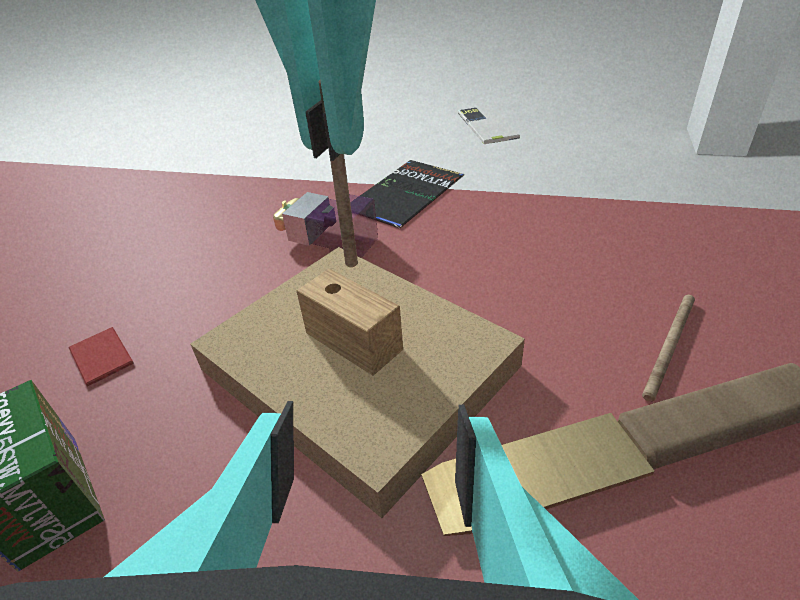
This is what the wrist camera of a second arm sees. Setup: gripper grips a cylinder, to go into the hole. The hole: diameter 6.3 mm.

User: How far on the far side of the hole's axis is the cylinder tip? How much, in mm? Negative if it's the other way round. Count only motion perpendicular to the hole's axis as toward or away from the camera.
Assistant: -3
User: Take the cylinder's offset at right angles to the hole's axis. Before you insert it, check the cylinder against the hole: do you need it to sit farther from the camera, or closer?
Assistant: Farther
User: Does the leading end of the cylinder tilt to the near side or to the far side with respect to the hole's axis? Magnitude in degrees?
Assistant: 0 degrees
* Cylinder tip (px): (351,264)
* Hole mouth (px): (333,288)
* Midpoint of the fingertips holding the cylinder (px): (335,148)
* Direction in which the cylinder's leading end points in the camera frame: [0.06, 0.77, 0.64]
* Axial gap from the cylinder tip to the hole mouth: 12 mm
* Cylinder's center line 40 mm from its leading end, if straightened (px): (337,166)
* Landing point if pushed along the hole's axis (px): (355,289)
